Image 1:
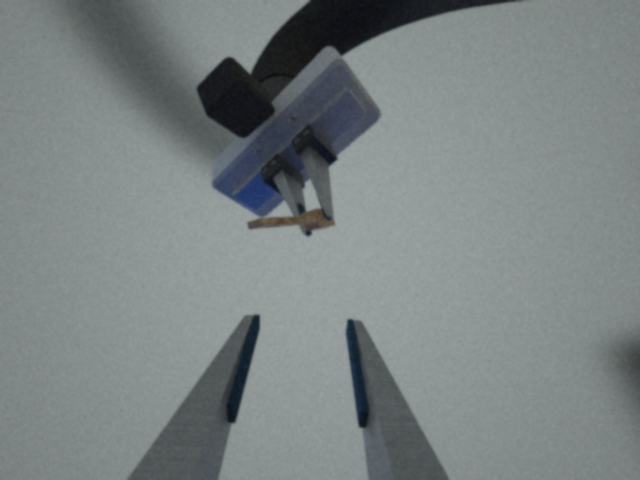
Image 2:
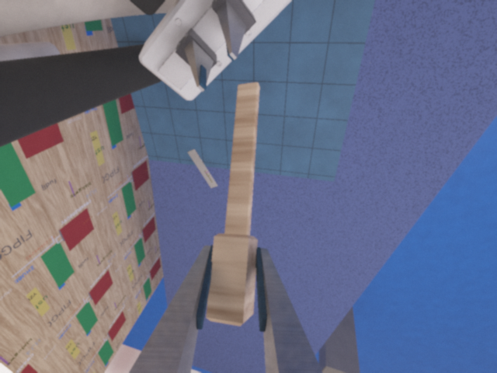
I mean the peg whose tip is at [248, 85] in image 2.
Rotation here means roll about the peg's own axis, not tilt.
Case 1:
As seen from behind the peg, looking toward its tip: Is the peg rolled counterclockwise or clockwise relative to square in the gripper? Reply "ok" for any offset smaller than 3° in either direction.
Counterclockwise
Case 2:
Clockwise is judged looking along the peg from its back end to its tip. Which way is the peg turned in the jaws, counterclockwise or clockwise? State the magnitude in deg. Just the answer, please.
Counterclockwise, 19°
